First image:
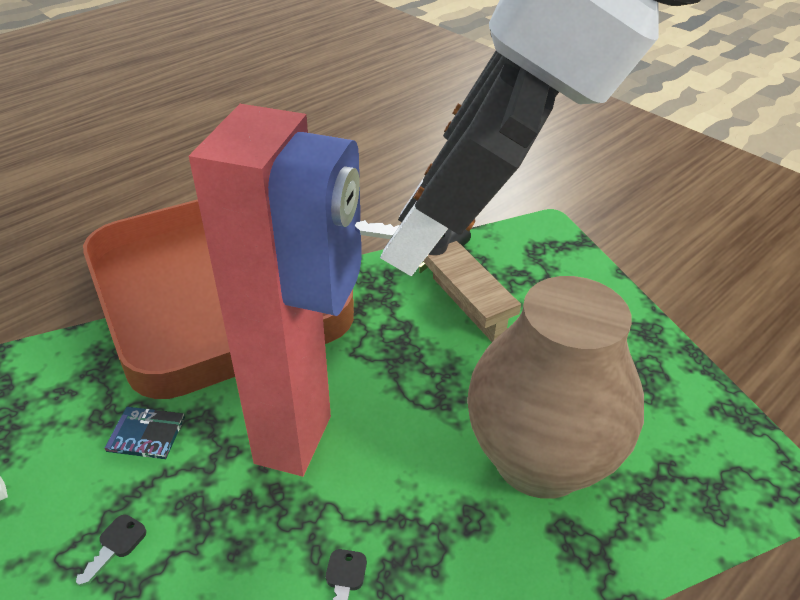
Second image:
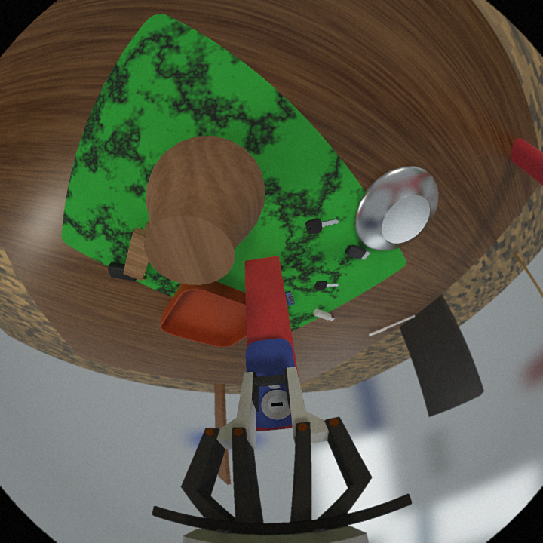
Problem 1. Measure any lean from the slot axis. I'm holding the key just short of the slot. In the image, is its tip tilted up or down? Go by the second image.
Up
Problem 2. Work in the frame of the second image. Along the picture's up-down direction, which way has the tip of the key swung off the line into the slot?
Upward
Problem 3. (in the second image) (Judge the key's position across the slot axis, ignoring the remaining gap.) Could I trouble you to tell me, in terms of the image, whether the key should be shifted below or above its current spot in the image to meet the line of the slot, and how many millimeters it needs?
Below, 13.0 mm
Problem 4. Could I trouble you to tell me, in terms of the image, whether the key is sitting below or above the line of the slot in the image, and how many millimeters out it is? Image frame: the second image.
Above, 13.0 mm
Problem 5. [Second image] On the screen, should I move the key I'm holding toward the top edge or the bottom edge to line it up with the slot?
bottom
